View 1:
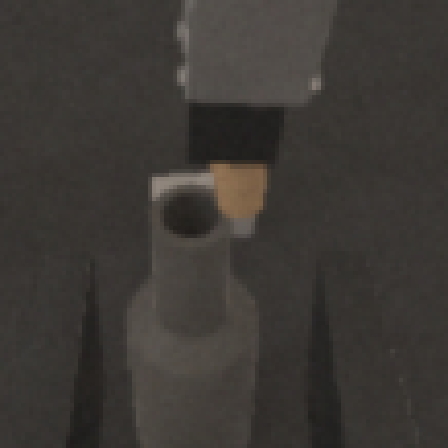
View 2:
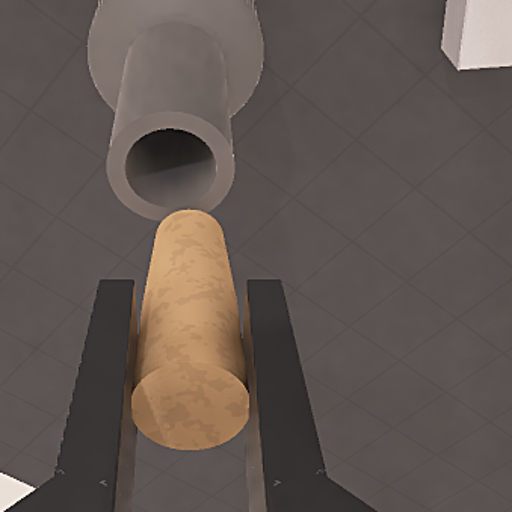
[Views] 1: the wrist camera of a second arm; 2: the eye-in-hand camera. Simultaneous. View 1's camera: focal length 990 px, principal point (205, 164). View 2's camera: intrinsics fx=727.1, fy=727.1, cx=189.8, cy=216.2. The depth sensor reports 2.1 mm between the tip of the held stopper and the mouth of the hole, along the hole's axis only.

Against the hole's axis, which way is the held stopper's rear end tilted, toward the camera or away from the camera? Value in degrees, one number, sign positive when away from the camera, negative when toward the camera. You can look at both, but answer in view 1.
0

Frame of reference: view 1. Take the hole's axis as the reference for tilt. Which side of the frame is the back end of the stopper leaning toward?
Left

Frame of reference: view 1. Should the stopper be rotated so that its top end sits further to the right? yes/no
yes

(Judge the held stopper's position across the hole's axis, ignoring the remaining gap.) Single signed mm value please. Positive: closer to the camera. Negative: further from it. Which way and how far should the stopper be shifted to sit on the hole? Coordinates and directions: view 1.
4

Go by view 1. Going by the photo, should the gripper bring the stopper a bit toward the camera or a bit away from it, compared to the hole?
A bit toward the camera, 4 mm.

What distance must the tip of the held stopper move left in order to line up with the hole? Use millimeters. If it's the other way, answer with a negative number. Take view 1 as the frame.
14
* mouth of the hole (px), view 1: (190, 214)
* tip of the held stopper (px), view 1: (240, 201)
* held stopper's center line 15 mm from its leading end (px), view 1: (238, 166)
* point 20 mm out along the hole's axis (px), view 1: (190, 169)
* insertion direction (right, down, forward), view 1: [0.00, 0.67, 0.74]
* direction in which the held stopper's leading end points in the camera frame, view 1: [0.07, 0.67, 0.74]
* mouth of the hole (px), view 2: (170, 169)
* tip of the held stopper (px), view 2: (189, 238)
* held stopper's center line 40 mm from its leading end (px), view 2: (190, 381)
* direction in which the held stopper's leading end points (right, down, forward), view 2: [0.00, -0.50, 0.86]
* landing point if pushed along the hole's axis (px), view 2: (189, 232)
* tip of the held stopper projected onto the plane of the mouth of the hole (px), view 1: (240, 205)

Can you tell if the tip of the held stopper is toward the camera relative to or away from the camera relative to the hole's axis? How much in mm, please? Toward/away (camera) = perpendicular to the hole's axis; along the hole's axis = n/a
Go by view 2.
away, 14 mm
